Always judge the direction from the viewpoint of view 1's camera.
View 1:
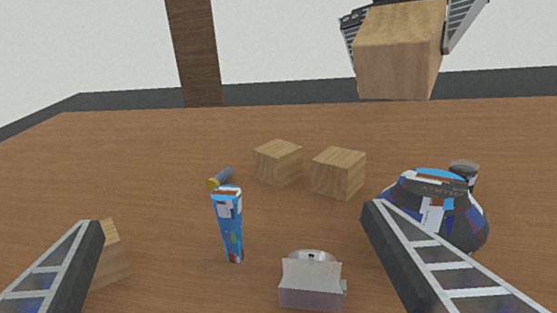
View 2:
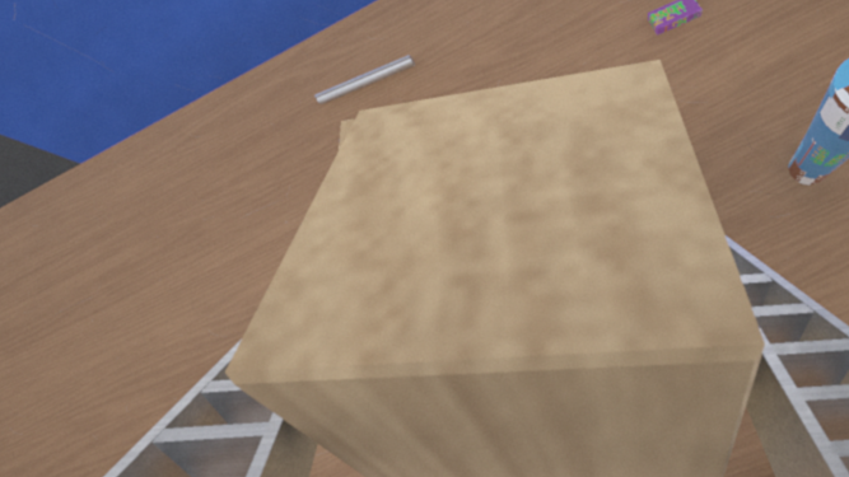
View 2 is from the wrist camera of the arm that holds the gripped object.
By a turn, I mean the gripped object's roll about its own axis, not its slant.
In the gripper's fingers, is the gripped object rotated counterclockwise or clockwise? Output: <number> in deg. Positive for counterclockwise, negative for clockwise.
-9
